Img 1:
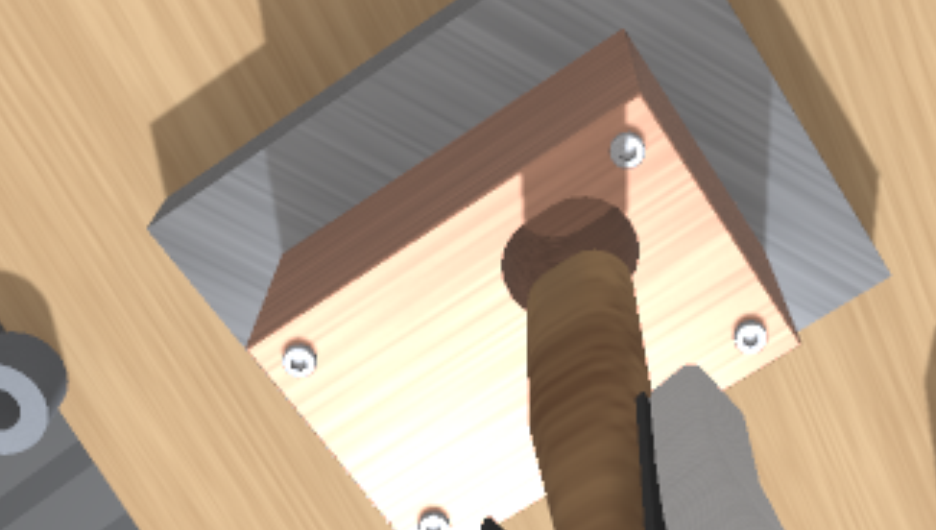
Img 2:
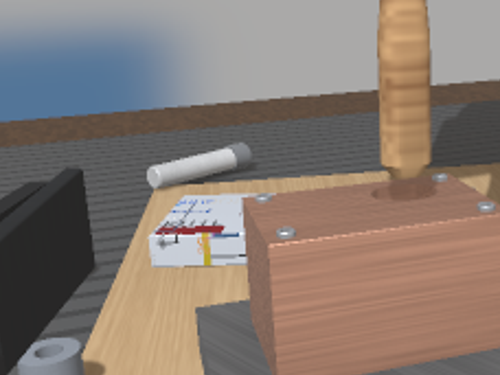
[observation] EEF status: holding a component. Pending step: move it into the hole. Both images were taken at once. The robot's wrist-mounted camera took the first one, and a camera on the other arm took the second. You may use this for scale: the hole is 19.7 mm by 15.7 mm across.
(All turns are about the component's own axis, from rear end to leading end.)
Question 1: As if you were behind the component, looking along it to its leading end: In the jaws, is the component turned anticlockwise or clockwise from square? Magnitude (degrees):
clockwise, 8.2 deg

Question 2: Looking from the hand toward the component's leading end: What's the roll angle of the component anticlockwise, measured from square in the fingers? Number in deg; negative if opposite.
-8.2

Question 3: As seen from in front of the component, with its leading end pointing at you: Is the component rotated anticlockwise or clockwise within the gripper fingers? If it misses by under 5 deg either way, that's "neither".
anticlockwise

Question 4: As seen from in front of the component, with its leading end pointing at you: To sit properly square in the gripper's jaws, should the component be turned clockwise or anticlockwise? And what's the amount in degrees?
clockwise, 8.2 deg
